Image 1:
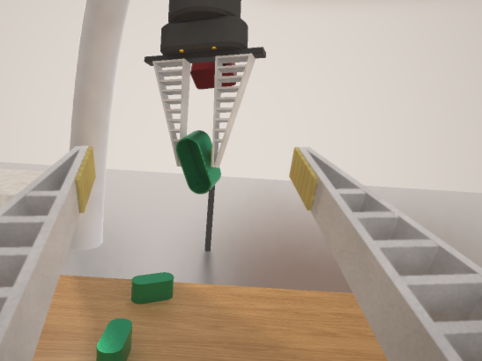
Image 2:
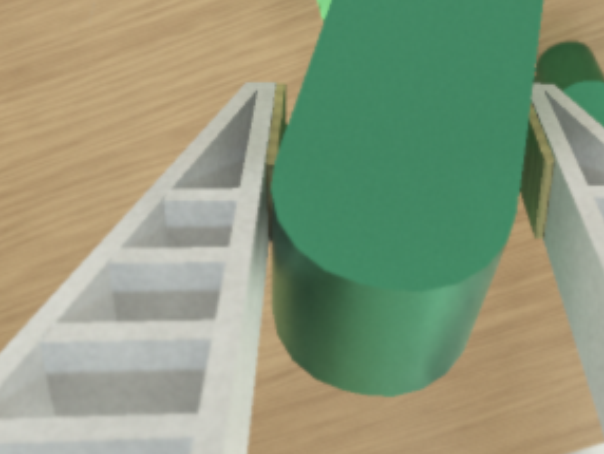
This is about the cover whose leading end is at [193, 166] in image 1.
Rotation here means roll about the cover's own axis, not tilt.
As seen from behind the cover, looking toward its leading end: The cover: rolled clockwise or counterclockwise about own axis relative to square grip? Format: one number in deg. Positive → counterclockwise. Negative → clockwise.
-13

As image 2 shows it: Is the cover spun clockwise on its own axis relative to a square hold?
yes

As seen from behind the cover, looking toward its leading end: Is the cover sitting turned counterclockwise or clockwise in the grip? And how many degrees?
clockwise, 13°
